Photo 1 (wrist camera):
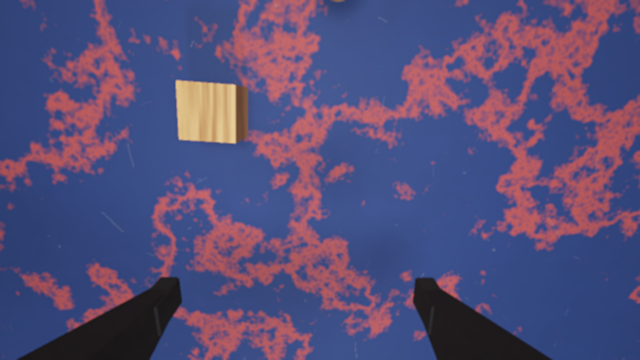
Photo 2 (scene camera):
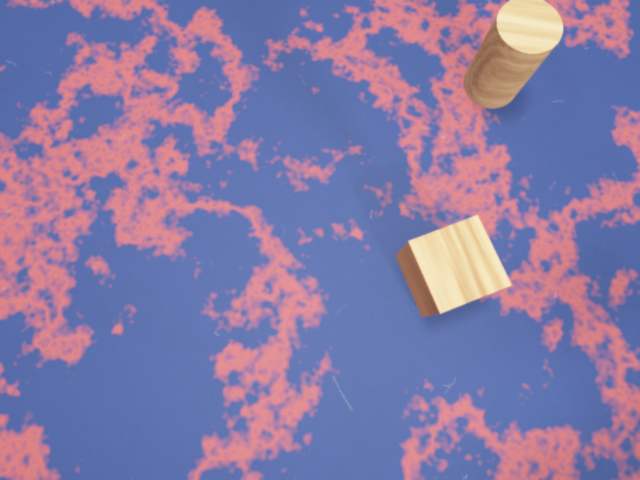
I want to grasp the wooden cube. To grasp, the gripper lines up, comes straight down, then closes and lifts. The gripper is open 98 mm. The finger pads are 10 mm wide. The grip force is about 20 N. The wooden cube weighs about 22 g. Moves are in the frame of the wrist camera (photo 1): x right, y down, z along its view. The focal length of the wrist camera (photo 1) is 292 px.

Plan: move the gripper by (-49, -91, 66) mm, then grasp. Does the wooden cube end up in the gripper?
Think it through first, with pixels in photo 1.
Open fingertips: (153, 110) and (305, 112)
Their height above the table: 11 mm
Way in: clear.
The fingers overlap it by 22 mm from their tips.
Width at the pads: 32 mm
Once gripped, the pads press on it head-on.
Weight: about 22 g
Center of mass: (215, 111), 1 mm horizontally from the middle of where it's gripped
The pads can hold that.
Answer: Yes
